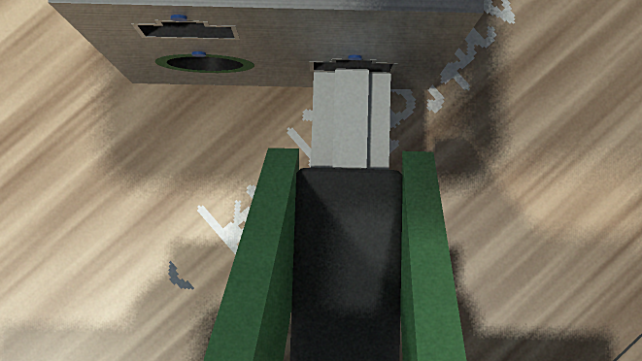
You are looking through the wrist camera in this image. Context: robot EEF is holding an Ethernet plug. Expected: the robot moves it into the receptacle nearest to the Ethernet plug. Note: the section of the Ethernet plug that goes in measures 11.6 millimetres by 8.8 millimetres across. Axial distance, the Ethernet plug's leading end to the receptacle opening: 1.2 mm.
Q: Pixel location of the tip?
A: (352, 75)

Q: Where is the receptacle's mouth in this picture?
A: (352, 67)

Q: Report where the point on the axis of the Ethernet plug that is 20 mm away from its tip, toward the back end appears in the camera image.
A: (349, 206)

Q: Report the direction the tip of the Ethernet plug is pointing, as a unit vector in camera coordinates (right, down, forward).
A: [0.03, -0.99, 0.16]

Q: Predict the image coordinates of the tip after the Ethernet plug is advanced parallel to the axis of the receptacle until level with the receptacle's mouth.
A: (352, 68)

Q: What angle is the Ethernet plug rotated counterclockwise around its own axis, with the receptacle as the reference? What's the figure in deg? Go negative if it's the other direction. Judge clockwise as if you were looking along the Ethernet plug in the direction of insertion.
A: 3

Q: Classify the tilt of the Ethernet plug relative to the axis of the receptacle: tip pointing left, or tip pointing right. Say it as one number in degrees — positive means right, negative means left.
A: 1

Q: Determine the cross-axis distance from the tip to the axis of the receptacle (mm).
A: 0.8
